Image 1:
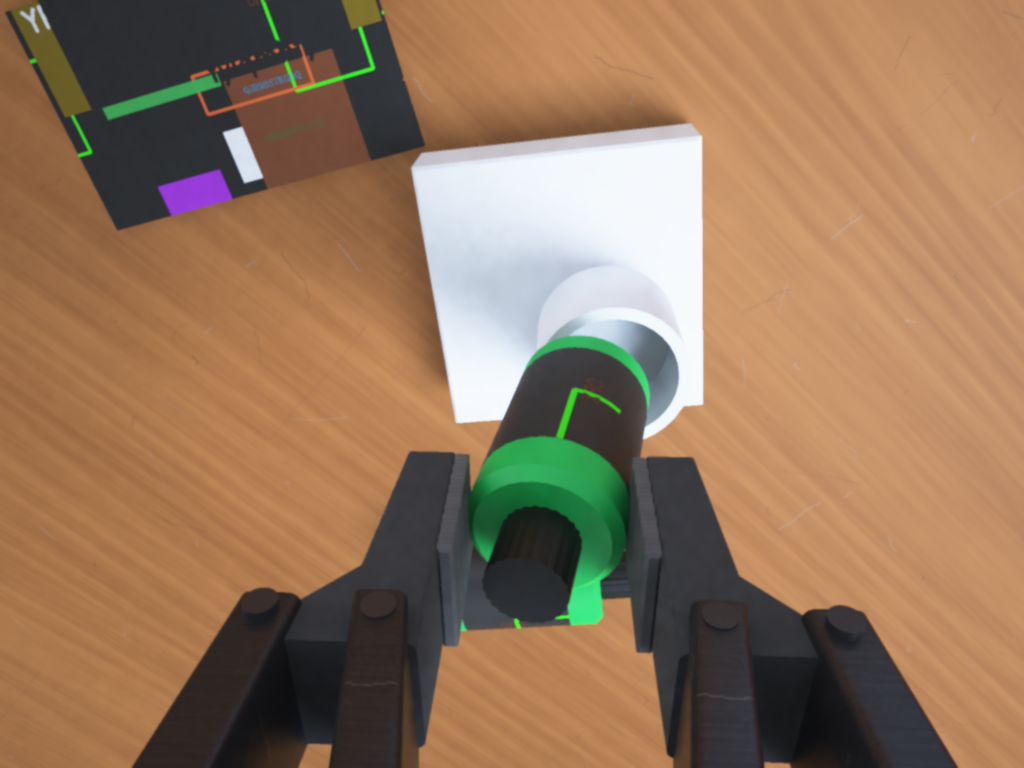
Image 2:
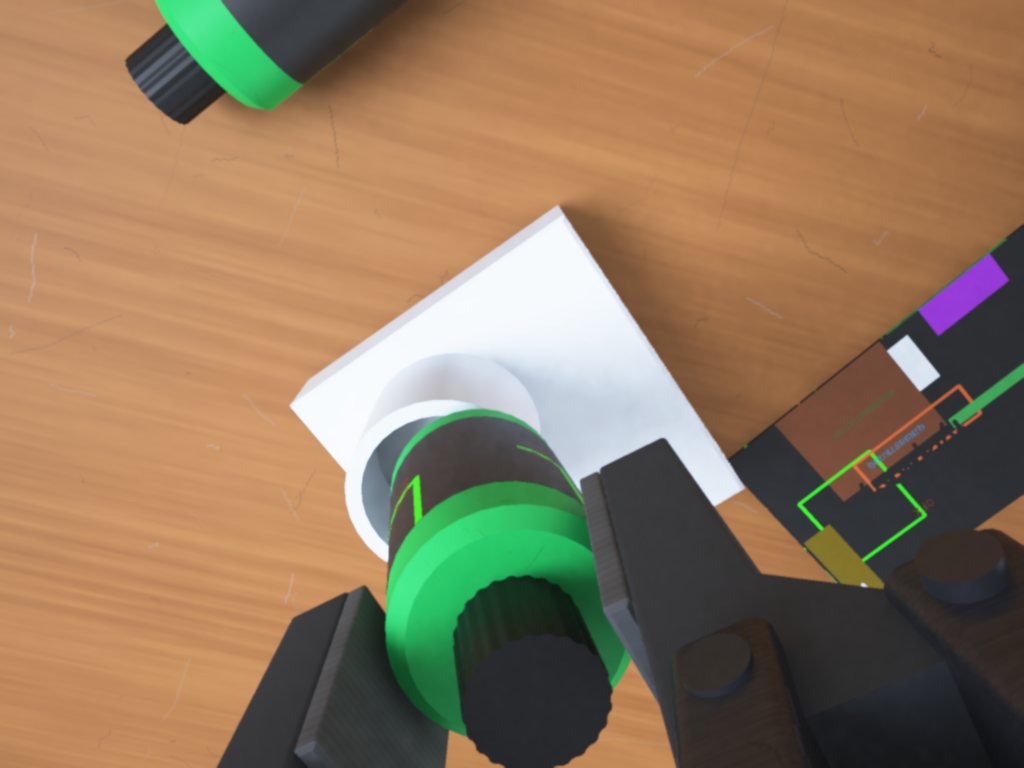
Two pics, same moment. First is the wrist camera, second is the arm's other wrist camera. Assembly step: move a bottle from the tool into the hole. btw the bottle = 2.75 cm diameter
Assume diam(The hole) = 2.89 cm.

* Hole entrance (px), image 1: (612, 379)
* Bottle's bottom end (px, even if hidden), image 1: (585, 387)
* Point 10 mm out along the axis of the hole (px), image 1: (615, 401)
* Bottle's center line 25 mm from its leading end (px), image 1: (565, 455)
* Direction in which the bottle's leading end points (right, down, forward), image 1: [0.23, -0.51, 0.83]
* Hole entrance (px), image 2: (446, 494)
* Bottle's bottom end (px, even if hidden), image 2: (475, 487)
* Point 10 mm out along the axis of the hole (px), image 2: (441, 523)
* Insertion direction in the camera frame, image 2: [-0.01, -0.33, 0.94]
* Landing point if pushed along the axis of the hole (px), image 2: (476, 478)
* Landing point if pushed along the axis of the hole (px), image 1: (585, 379)
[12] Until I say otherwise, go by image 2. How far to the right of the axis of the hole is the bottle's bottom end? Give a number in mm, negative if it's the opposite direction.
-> 5
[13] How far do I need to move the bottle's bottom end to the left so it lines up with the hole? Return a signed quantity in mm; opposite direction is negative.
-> 5
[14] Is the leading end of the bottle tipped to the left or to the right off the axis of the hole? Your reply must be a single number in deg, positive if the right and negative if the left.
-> -6.4
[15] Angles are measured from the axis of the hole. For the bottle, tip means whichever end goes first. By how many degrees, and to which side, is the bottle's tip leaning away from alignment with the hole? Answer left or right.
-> 6.4 degrees, left
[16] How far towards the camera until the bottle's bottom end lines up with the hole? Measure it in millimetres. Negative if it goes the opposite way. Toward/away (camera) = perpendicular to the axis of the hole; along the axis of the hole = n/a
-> -4
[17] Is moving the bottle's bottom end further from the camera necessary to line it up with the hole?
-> Yes
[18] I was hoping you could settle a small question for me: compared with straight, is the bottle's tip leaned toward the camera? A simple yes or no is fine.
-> No
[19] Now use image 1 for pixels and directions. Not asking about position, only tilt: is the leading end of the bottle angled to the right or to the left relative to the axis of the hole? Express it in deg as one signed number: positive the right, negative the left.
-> 10.9
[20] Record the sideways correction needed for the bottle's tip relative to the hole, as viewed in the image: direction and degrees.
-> Left, 10.9°
